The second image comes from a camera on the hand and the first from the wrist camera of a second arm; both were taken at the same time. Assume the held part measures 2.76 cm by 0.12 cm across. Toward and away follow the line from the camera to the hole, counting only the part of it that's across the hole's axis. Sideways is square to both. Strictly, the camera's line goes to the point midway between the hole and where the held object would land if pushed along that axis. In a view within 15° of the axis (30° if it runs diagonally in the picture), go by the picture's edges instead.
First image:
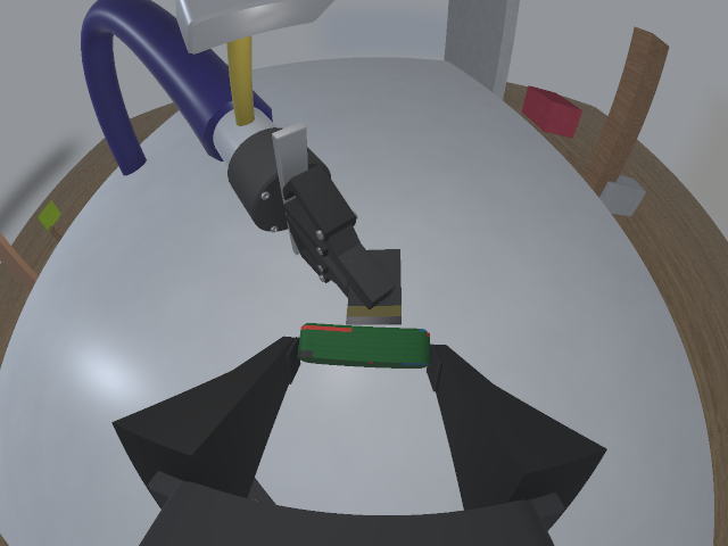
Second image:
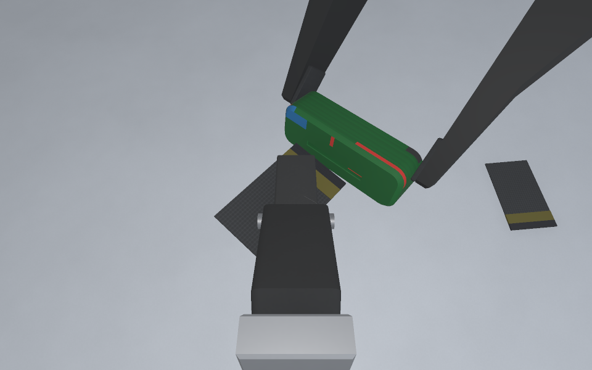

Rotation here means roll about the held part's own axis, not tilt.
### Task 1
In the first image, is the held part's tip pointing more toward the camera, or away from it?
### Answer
Toward
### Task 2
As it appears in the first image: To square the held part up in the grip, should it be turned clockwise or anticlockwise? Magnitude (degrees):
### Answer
14° clockwise
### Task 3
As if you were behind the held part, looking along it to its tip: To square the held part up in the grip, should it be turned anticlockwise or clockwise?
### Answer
Anticlockwise
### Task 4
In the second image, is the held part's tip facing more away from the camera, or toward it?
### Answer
Away
